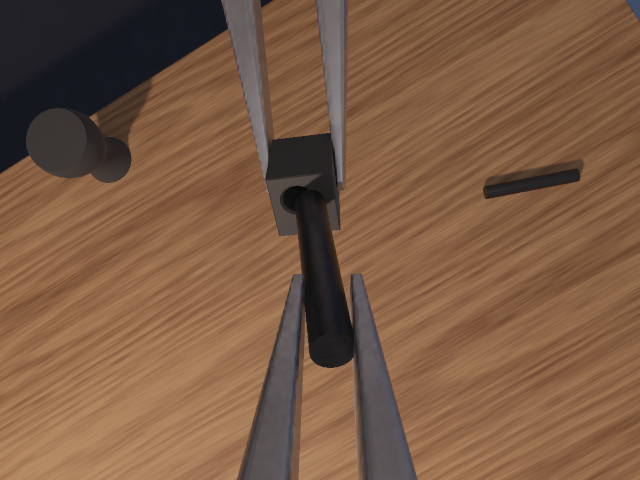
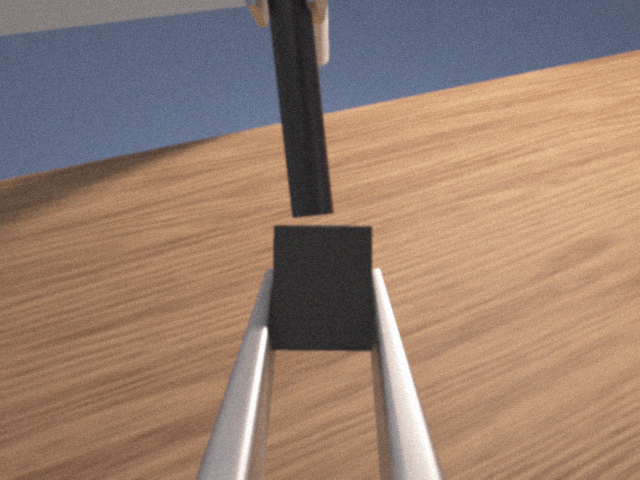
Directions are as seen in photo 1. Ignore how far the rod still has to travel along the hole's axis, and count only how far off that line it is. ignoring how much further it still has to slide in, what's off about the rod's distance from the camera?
it's too close
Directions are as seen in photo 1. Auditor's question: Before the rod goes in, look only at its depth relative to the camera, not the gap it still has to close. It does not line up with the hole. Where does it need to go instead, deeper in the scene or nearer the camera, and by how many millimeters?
Deeper in the scene, 1 mm
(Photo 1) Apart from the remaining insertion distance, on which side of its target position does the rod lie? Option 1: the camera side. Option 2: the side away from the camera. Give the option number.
1
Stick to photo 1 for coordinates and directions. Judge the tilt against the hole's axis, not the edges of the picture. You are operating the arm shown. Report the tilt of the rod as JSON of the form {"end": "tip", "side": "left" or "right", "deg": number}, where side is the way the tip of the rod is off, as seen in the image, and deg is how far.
{"end": "tip", "side": "left", "deg": 5.1}
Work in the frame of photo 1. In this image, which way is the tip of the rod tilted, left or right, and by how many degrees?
Left, 5.1 degrees
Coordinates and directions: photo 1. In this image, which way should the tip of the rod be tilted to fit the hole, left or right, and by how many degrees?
Right, 5.1 degrees
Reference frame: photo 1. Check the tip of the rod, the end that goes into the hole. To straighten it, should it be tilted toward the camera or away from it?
Toward the camera
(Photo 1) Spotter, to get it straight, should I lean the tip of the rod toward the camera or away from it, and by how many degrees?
Toward the camera, 7.9°
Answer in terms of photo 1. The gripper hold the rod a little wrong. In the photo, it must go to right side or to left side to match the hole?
Left side
